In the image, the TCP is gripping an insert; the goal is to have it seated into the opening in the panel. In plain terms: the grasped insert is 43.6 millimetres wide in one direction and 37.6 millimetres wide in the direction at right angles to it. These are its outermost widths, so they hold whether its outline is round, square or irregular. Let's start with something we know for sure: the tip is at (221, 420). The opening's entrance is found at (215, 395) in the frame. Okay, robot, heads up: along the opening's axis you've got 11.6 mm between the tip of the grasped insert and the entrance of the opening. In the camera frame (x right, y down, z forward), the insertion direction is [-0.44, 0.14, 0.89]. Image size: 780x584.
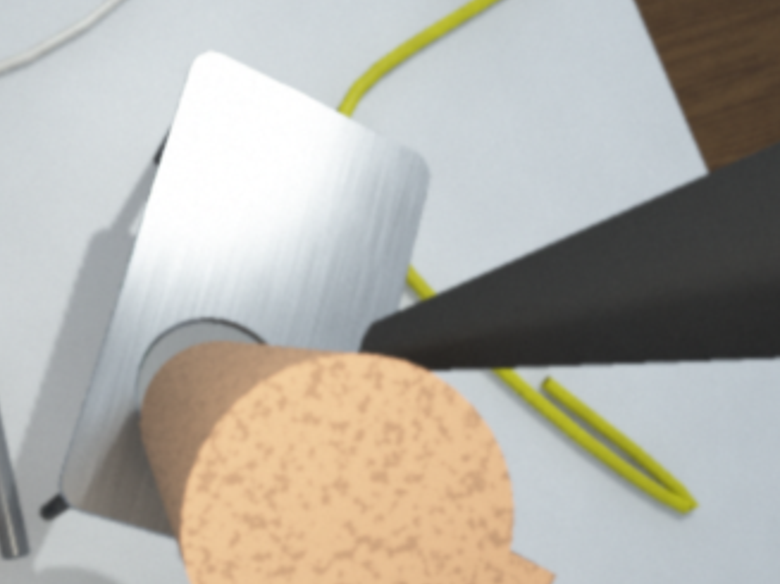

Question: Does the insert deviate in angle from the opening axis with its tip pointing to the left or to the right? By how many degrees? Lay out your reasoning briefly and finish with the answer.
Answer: Tip at (221, 420)
50 mm back along its center line: (250, 443)
If it were straight, that would be at (297, 373)
The difference has a component of 41.2 px to the left
At about 5.0 px/mm, that's 41.2 / 5.0 = 8.2 mm
Its rear end leans asin(8.2 / 50) = 9° that way, so its tip points to the right
=> 9 degrees right

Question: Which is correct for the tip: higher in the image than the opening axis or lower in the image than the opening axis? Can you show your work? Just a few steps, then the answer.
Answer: Tip at (221, 420), opening at (215, 395)
Gap along the axis ≈ 11.6 mm
Pushed straight in, it lands at (208, 429)
Its miss has a component of 34.5 px toward the bottom of the picture
Scale that way ≈ 3.97 px/mm
Offset = 34.5 / 3.97 = 8.7 mm
=> Lower

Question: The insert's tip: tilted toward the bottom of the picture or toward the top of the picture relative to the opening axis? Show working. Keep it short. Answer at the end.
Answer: Tip at (221, 420)
50 mm back along its center line: (250, 443)
If it were straight, that would be at (297, 373)
The difference has a component of 71.3 px toward the bottom of the picture
At about 5.14 px/mm, that's 71.3 / 5.14 = 13.9 mm
Its rear end leans asin(13.9 / 50) = 16° that way, so its tip points toward the top of the picture
=> Up

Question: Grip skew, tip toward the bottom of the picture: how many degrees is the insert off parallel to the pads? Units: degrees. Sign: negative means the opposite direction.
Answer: -25

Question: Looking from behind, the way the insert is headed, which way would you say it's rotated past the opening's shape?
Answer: Clockwise.
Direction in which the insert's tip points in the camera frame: [-0.27, -0.13, 0.95]
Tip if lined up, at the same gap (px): (229, 385)
